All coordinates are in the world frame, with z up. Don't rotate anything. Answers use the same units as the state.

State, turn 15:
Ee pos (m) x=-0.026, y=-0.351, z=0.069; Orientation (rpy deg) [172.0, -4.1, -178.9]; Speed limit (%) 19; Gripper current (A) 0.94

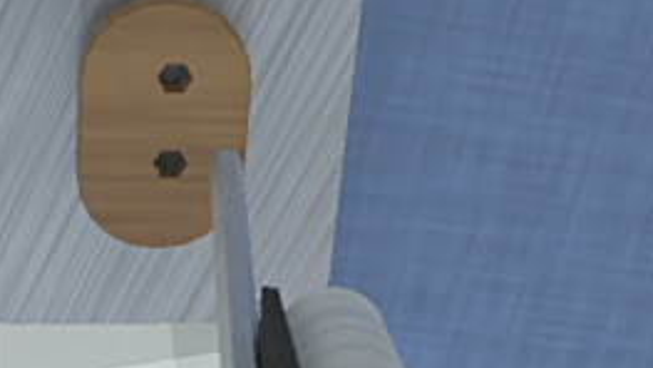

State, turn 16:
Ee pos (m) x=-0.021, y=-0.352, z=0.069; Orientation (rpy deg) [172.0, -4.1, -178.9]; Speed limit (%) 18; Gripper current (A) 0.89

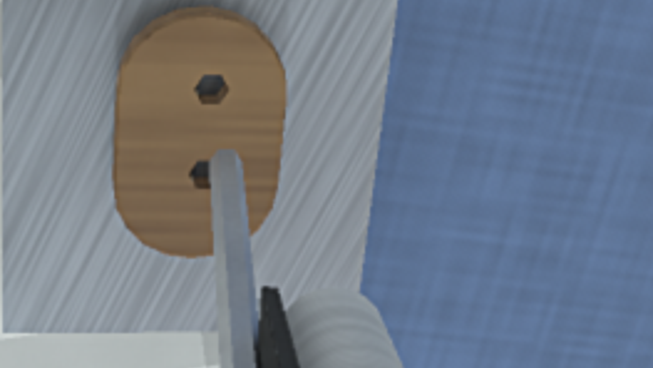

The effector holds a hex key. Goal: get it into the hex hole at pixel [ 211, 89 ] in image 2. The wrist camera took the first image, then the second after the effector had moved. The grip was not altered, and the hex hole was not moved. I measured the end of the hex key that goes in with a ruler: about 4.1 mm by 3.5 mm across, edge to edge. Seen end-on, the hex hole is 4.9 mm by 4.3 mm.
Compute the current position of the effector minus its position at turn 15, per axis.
x=0.005, y=-0.001, z=0.000
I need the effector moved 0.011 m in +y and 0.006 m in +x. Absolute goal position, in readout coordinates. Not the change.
x=-0.015, y=-0.341, z=0.069
